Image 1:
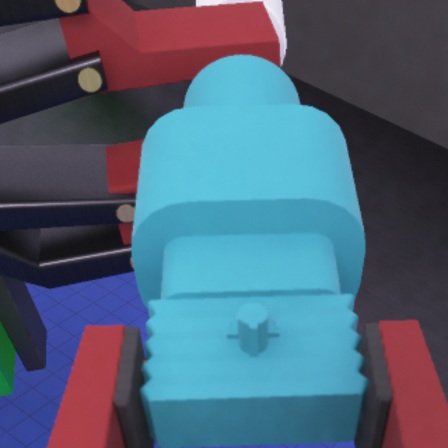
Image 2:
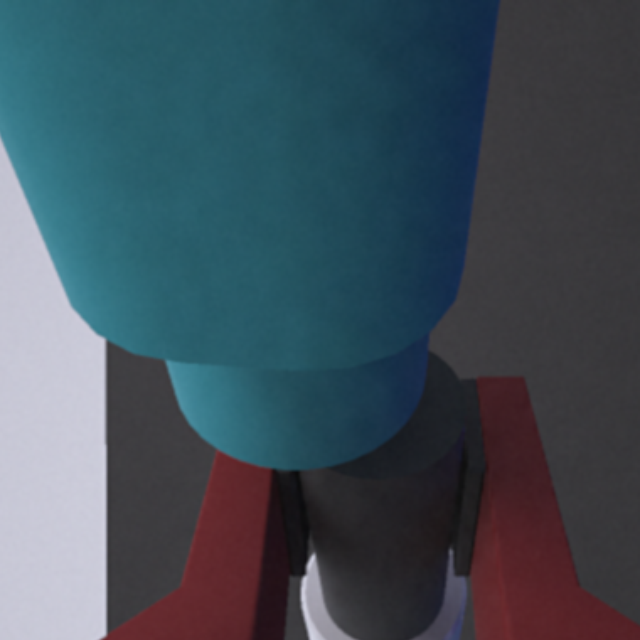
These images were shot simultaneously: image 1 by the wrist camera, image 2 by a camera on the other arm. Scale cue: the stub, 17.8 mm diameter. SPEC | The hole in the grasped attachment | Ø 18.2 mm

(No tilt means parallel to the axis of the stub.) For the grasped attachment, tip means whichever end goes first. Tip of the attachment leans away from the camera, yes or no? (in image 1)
No
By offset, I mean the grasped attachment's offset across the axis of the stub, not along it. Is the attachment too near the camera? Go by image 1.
Yes
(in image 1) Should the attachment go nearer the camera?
No
